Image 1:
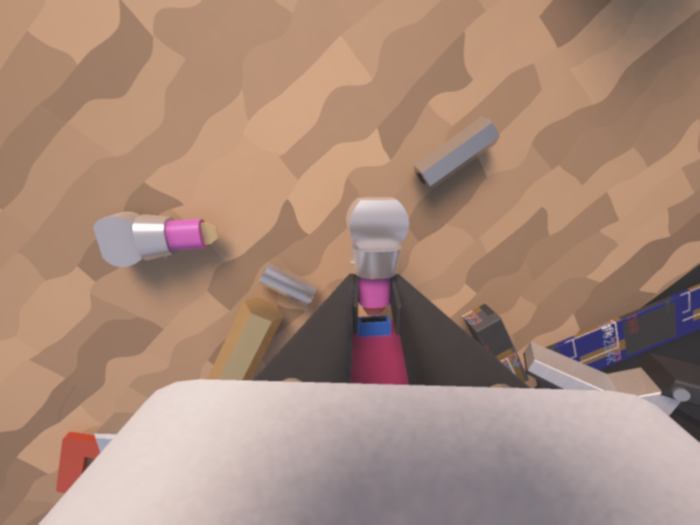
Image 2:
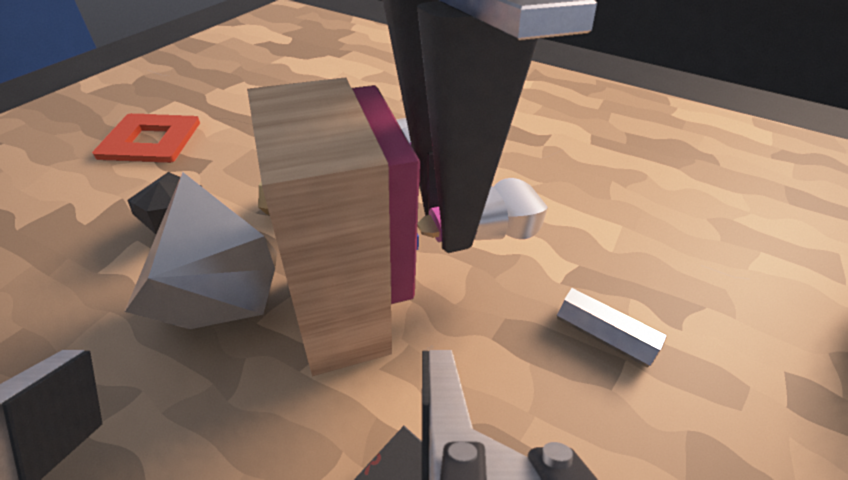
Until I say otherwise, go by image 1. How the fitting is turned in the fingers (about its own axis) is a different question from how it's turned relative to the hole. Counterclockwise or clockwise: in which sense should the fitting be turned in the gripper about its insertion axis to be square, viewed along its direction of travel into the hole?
Clockwise

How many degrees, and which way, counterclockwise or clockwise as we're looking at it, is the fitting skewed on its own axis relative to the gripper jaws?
9 degrees counterclockwise

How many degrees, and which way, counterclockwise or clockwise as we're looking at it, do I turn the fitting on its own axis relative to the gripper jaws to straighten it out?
9 degrees clockwise
